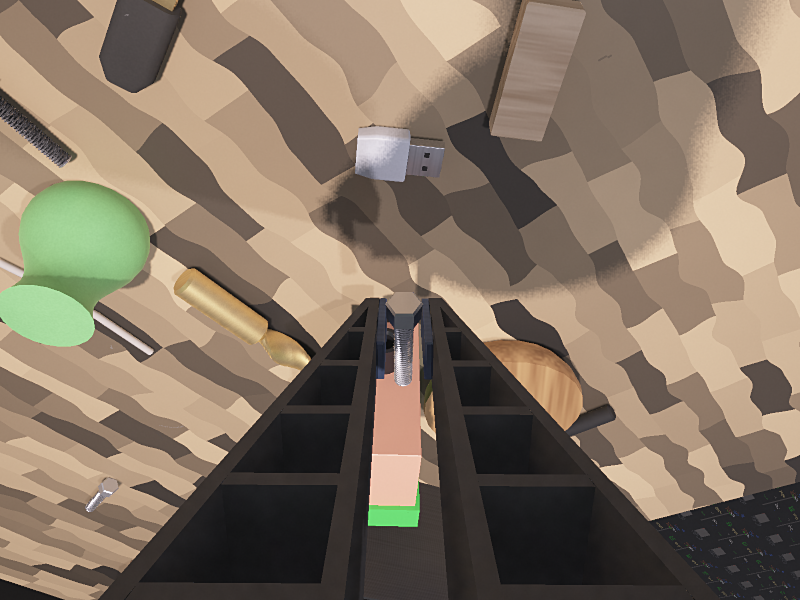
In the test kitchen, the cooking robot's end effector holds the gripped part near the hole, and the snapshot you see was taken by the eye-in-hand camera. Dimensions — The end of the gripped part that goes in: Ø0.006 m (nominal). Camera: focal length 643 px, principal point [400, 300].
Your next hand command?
Swing the gripped part's back end 2° to the right, pivoting on its tip. Shift the gripped part 7.0 mm to the left and 28.1 mm further from the camera. Then slide it straight in.
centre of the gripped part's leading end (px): [403, 379]
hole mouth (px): [384, 340]
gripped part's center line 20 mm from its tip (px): [403, 340]
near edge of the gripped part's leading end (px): [402, 386]
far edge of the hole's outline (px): [385, 332]
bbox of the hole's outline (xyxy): [375, 332, 394, 347]
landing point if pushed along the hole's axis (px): [401, 404]
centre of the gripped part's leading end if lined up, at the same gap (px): [385, 313]
